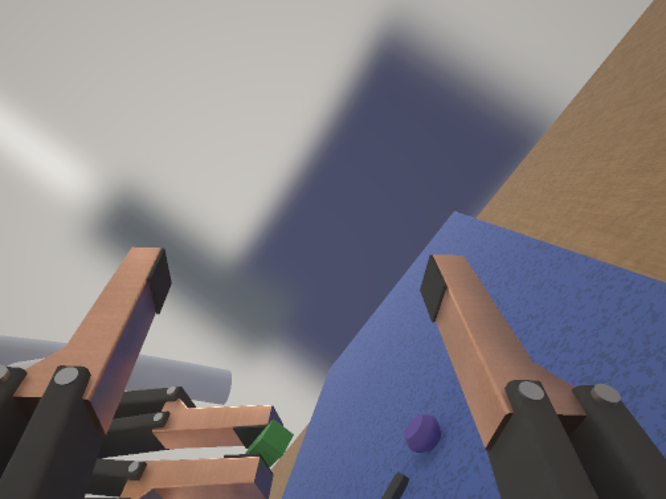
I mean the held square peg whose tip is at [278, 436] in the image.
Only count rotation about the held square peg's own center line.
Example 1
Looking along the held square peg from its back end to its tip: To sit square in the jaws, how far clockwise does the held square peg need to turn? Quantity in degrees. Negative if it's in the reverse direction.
+16

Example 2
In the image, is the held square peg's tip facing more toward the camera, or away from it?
toward
